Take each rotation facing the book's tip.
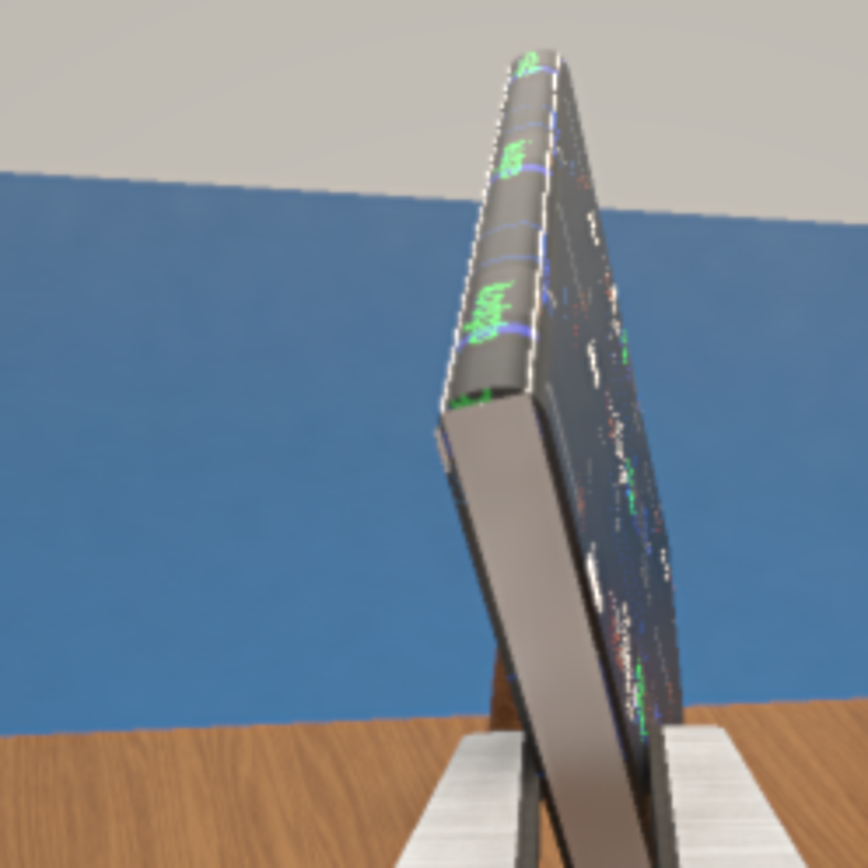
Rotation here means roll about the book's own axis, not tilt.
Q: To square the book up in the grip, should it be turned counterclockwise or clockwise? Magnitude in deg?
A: counterclockwise, 11°
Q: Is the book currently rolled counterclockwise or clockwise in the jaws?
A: clockwise
